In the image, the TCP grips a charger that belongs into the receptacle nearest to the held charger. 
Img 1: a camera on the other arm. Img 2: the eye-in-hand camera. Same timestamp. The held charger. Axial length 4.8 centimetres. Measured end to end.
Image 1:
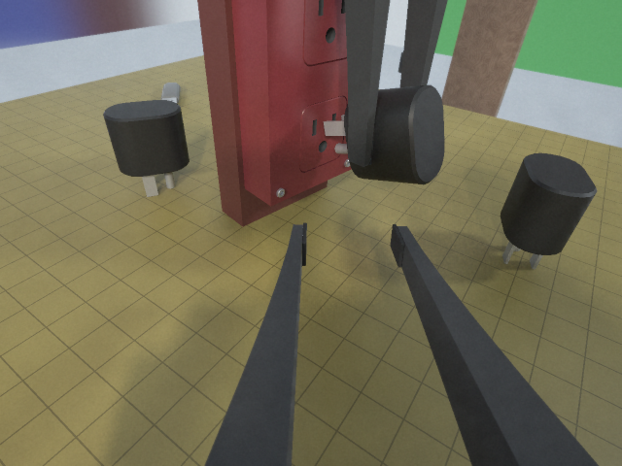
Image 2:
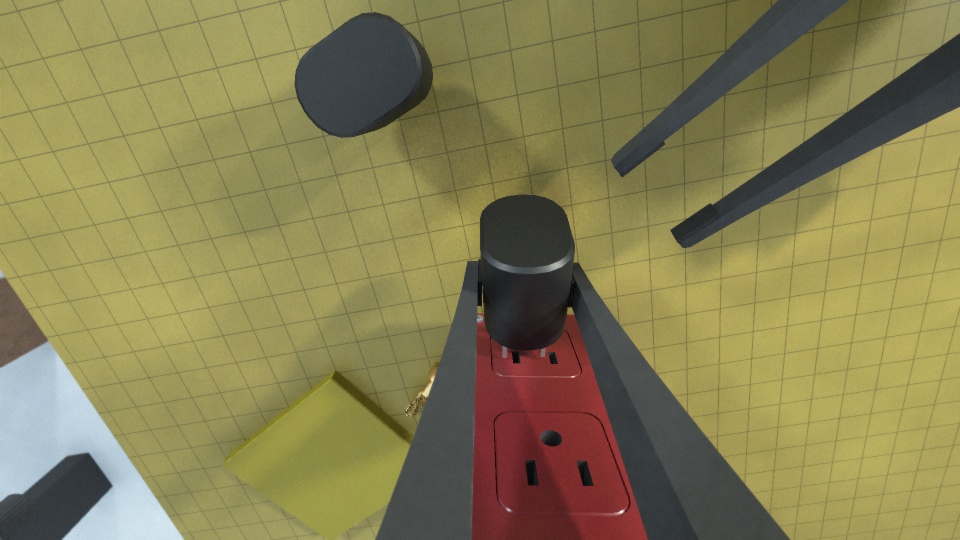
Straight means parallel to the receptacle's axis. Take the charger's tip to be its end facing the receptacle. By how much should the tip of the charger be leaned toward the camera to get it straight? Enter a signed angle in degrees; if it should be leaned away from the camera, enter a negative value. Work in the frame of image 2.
19°

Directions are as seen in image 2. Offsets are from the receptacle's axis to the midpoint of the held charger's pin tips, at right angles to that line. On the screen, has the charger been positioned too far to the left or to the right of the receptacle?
It has been positioned too far to the left.
